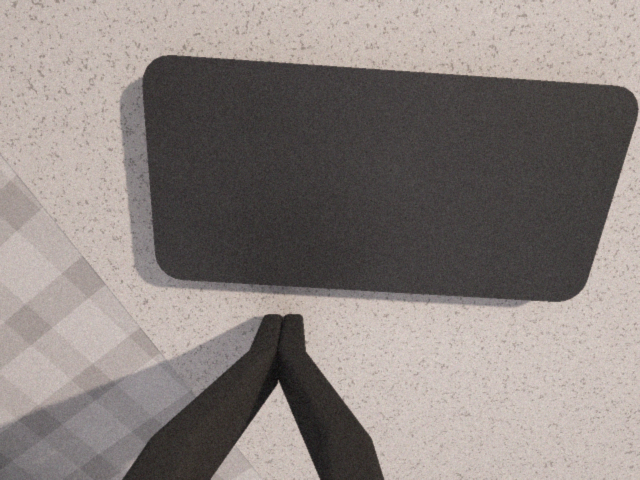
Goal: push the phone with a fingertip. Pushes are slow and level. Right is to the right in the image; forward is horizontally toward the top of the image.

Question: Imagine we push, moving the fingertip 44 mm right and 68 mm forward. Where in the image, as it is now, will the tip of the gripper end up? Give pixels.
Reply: [404, 160]

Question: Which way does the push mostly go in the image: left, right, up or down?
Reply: up

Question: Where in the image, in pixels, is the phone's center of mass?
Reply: [380, 188]

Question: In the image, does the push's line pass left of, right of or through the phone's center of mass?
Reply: Through it

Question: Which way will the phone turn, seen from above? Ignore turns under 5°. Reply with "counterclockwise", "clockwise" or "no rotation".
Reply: no rotation

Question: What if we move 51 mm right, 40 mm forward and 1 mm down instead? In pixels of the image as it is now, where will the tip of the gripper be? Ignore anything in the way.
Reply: [418, 237]

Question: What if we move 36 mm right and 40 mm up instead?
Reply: [390, 404]
